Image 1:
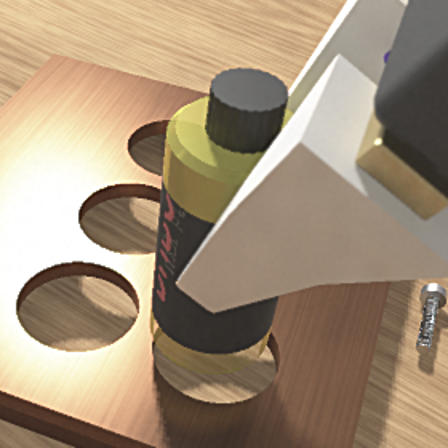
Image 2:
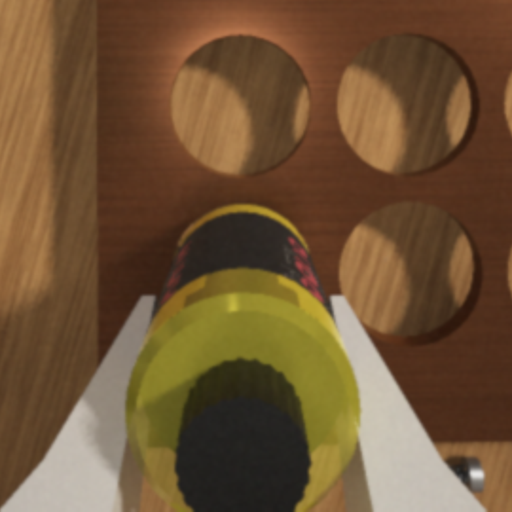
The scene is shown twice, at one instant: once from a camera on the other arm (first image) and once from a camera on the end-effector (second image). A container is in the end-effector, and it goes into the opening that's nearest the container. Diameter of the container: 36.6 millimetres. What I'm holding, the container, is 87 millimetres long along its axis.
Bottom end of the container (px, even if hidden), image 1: (208, 330)
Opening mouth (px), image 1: (216, 349)
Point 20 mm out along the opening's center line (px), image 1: (223, 306)
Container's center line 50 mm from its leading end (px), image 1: (229, 207)
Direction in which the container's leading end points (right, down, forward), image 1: [-0.07, 0.71, 0.70]
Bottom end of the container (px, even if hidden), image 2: (242, 271)
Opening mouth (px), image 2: (241, 276)
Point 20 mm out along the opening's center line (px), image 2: (242, 300)
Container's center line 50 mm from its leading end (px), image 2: (242, 350)
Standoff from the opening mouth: 7.6 mm
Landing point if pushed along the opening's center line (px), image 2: (242, 263)
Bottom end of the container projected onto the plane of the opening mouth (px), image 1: (205, 346)
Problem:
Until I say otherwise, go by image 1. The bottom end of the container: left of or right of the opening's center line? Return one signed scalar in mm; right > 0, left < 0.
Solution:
-3.4
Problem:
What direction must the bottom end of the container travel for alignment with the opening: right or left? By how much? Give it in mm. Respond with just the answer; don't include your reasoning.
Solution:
Right, 3.4 mm
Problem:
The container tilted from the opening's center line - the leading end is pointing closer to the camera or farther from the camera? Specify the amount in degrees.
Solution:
Farther, 1 degree
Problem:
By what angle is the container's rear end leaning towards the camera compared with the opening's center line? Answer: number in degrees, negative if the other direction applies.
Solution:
1
